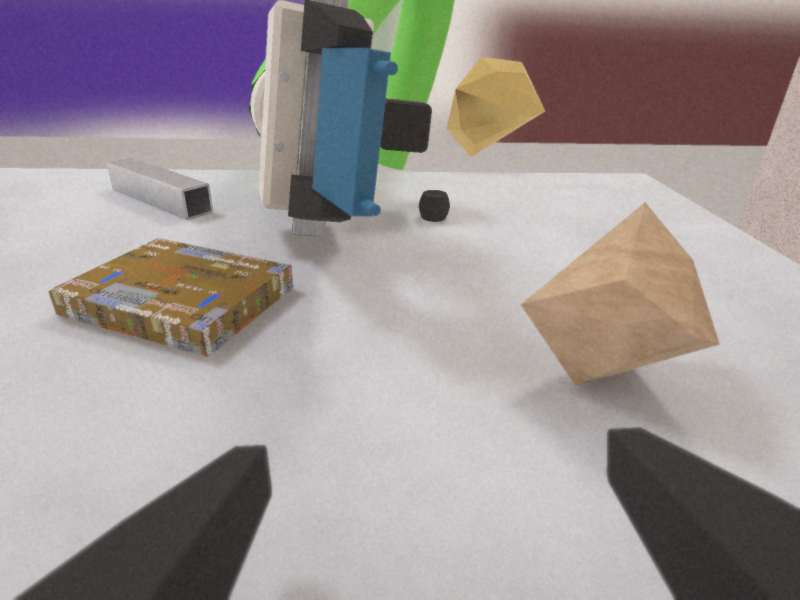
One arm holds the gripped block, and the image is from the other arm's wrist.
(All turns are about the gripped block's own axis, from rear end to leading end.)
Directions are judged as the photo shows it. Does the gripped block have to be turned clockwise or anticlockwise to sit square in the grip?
clockwise
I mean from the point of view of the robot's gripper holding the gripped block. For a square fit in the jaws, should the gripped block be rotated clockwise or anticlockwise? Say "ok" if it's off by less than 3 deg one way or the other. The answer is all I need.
ok
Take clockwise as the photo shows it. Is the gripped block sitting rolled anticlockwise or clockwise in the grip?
anticlockwise
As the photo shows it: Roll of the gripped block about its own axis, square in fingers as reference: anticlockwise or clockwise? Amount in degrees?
2 deg anticlockwise
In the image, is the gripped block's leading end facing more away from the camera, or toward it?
toward
